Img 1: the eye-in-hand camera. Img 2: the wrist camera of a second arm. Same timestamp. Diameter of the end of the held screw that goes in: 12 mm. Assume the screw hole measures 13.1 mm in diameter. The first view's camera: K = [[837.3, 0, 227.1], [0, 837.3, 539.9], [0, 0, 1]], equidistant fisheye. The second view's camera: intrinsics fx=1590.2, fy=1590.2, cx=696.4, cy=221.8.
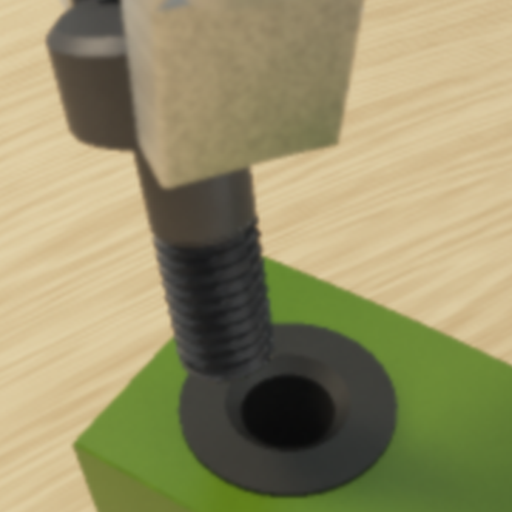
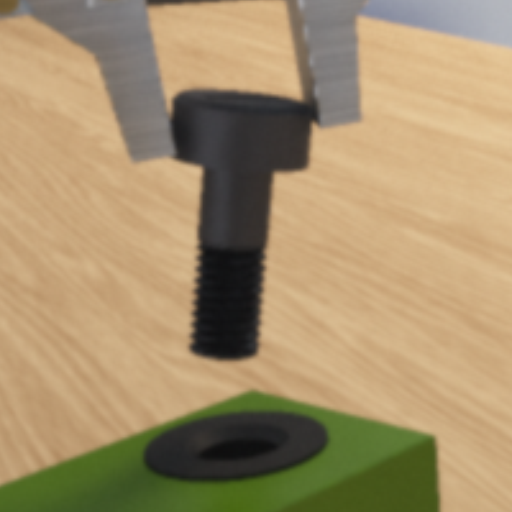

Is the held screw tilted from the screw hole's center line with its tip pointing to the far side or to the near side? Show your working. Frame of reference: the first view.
Tip at [226, 353]
20 mm back along its center line: [202, 211]
If it were straight, that would be at [214, 225]
The difference has a component of 16.5 px to the far side
At about 5.81 px/mm, that's 16.5 / 5.81 = 2.8 mm
Its top leans asin(2.8 / 20) = 8° that way, so its tip points to the near side
Answer: near side
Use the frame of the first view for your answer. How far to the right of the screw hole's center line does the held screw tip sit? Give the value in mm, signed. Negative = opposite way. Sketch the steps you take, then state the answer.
Tip at [226, 353], screw hole at [287, 401]
Gap along the axis ≈ 13.5 mm
Pushed straight in, it lands at [233, 420]
Its miss has a component of 55.4 px left
Scale that way ≈ 7.41 px/mm
Offset = 55.4 / 7.41 = 7.5 mm
Answer: -7.5
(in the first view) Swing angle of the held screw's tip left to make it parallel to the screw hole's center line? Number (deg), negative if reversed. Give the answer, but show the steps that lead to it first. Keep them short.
Tip at [226, 353]
20 mm back along its center line: [202, 211]
If it were straight, that would be at [214, 225]
The difference has a component of 12.7 px left
At about 9.55 px/mm, that's 12.7 / 9.55 = 1.3 mm
Its top leans asin(1.3 / 20) = 4° that way, so its tip points right
Answer: 4
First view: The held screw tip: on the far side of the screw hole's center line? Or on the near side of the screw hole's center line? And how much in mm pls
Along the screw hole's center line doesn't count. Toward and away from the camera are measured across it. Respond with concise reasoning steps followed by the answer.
The first view: tip at [226, 353], screw hole at [287, 401]
The second view: tip at [223, 352], screw hole at [236, 441]
Let g be the gap along the axis, d the offset away from the first view's camera, and s the offset to the right in the first view
s ≈ -7.5 mm
In the first view it looks 5.9 mm out along the axis: 0.63 g + 0.78 d + 0.04 s = 5.9
In the second view it looks 15.4 mm out along the axis: 0.94 g - 0.09 d - 0.34 s = 15.4
Solving: g = 13.4 mm, d = -2.9 mm
Answer: near side, 2.9 mm
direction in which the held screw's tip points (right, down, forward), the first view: [0.13, 0.60, 0.79]
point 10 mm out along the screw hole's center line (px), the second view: [232, 385]
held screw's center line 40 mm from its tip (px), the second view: [242, 120]
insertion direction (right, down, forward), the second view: [0.01, 0.97, 0.24]
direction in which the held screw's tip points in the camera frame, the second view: [-0.13, 0.98, 0.16]
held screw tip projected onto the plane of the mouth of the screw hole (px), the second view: [230, 426]
